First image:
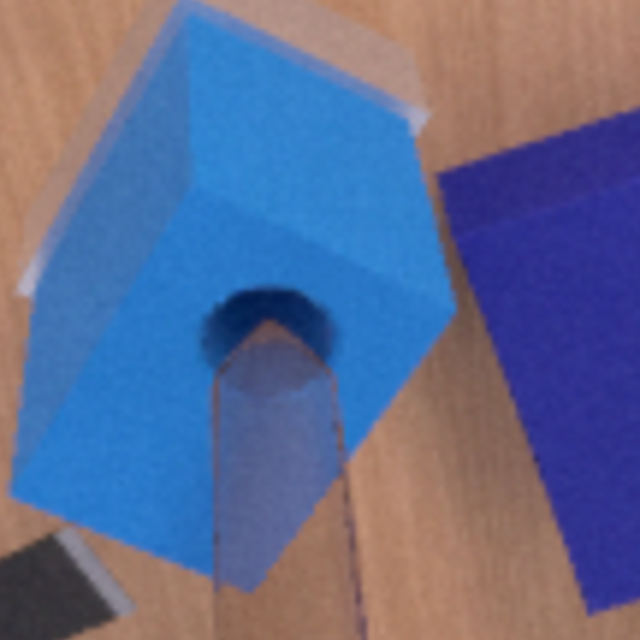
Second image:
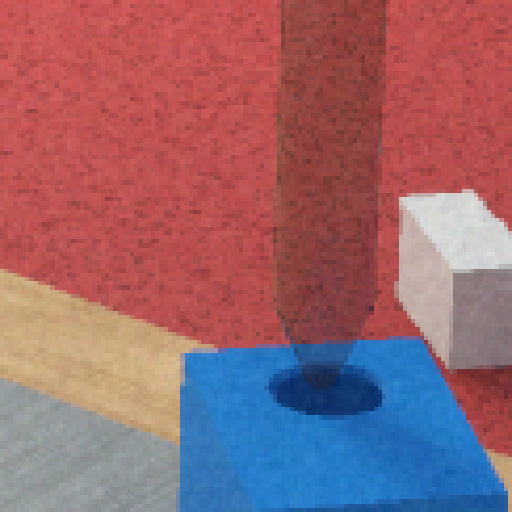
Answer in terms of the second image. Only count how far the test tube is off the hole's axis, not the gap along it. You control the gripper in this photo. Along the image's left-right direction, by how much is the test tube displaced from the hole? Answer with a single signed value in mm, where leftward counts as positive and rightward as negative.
+1.2 mm
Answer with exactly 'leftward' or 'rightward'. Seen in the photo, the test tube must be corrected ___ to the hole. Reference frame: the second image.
rightward
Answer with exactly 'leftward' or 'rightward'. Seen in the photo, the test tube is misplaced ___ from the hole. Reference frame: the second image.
leftward
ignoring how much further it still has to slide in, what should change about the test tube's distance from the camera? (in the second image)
make it closer
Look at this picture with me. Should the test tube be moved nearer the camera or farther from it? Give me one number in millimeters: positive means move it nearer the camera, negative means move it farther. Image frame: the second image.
+1.6 mm
